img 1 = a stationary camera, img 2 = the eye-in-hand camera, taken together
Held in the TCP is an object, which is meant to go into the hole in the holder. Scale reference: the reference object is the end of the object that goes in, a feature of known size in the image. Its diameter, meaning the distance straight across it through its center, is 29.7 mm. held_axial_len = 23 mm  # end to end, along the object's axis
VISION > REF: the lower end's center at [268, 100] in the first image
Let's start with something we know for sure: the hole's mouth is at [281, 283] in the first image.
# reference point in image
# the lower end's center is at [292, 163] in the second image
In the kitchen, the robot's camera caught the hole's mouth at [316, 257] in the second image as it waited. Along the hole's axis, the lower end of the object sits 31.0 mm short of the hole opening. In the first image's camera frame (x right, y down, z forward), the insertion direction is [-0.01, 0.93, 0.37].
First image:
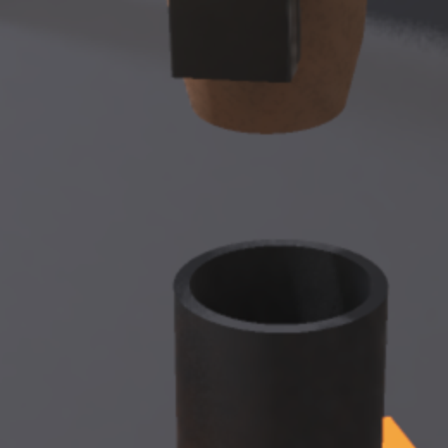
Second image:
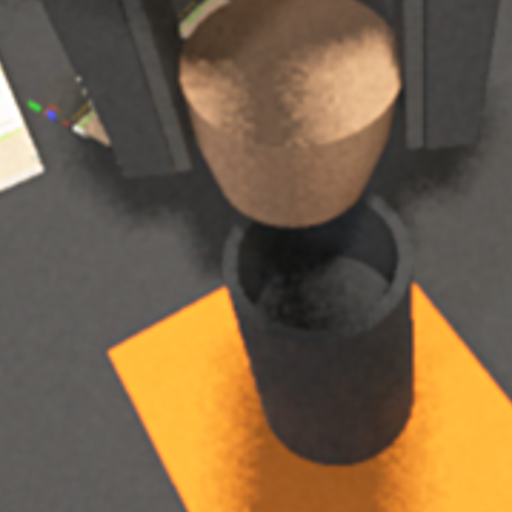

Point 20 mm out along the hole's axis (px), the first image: [281, 169]
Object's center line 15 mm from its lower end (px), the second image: [291, 98]
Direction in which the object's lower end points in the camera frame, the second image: [0.04, 0.65, 0.76]
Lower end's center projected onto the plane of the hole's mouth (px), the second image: [310, 268]
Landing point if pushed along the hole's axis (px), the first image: [268, 278]
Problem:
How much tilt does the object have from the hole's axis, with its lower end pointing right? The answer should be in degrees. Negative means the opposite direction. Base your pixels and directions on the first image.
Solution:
+1
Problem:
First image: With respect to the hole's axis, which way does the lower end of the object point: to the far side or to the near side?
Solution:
Far side
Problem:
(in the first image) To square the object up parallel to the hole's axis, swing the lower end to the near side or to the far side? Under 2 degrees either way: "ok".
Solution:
Near side
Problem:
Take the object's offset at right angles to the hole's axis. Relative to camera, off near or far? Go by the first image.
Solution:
Far
